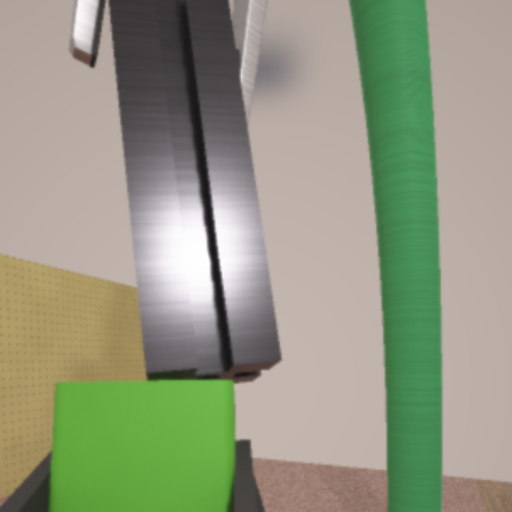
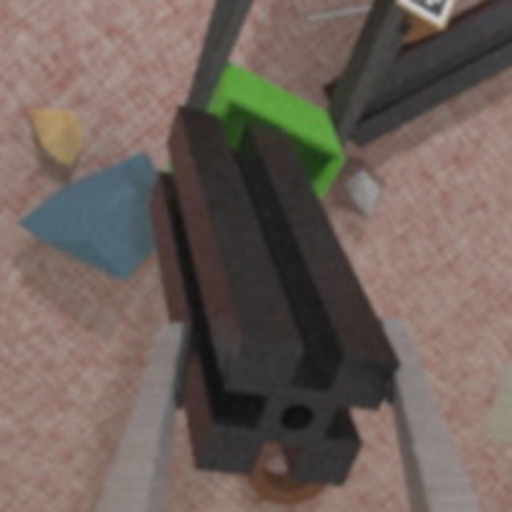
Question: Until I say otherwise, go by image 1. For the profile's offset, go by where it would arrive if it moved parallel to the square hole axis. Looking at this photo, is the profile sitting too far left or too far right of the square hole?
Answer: It's sitting too far right.
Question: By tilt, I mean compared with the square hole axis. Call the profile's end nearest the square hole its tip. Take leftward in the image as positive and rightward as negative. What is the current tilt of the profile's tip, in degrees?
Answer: -6.7°
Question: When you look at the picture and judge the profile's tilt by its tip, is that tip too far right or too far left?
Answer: The tip is too far right.
